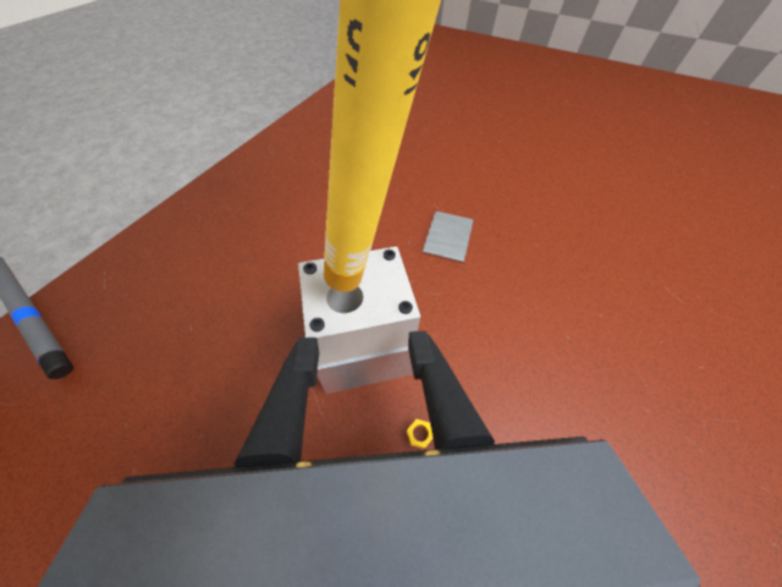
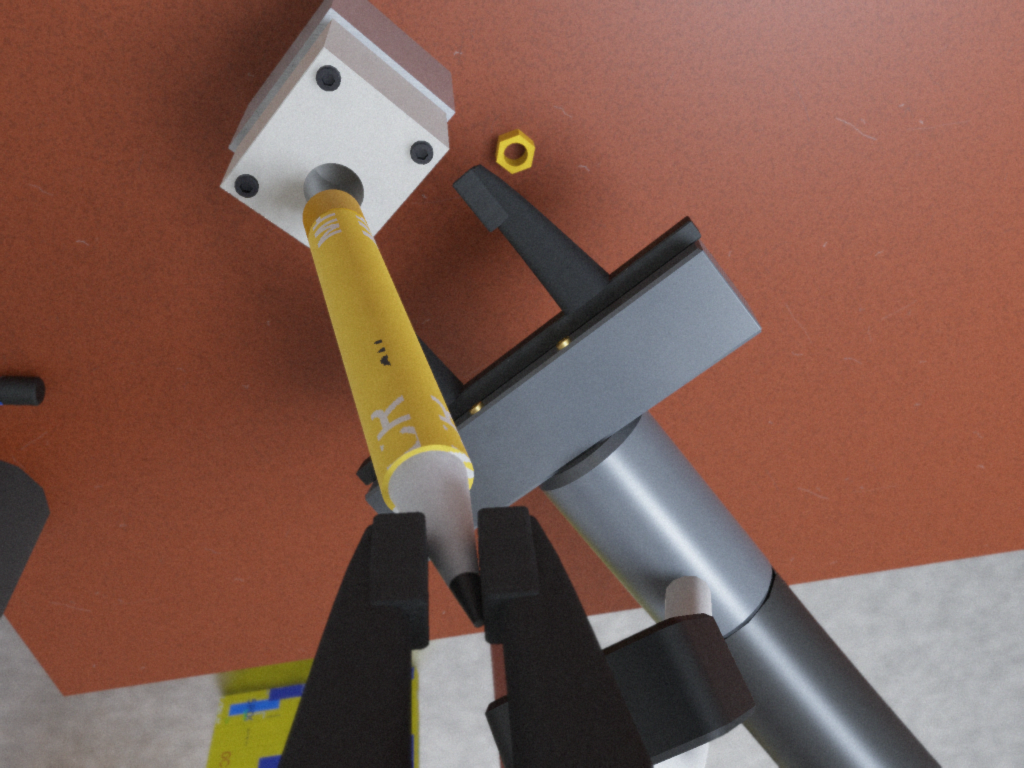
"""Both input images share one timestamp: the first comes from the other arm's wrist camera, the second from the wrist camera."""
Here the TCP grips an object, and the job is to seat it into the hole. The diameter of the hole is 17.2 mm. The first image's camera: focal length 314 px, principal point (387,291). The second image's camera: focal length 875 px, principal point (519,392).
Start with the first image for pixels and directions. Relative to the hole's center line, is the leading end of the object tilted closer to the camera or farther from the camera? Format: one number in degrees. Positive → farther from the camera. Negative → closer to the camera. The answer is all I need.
8.5

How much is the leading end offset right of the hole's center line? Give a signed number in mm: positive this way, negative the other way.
0.6

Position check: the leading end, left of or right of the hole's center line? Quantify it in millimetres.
Right, 0.6 mm
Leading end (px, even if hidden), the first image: (343,275)
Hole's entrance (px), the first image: (345,297)
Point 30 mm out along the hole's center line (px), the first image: (337,254)
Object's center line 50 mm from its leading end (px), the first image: (358,185)
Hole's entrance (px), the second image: (334,191)
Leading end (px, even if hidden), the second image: (331,216)
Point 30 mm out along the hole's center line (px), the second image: (325,238)
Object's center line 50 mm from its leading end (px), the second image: (363,302)
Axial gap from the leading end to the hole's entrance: 16.9 mm
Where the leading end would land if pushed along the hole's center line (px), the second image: (336,190)
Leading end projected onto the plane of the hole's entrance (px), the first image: (346,297)
